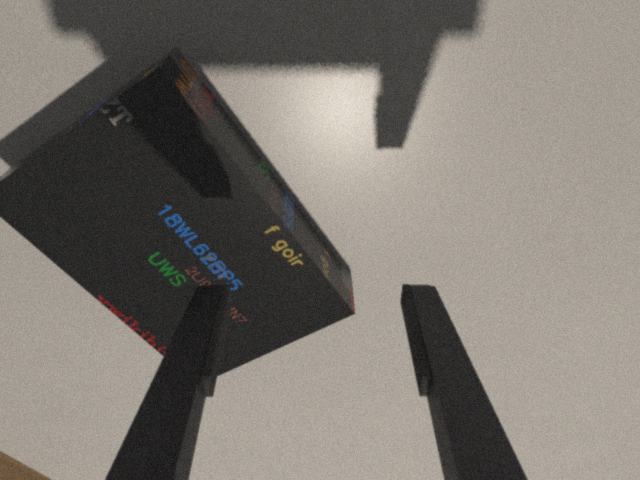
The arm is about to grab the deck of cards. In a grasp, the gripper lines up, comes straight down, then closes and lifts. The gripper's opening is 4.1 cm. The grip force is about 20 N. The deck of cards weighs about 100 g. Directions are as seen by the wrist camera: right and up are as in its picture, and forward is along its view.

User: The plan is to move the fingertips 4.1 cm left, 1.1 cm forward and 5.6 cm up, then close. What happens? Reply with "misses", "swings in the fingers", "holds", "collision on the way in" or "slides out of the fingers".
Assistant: slides out of the fingers

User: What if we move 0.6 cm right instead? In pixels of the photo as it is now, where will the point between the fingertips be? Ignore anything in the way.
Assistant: [342, 292]

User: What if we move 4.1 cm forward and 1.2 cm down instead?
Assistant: [317, 315]
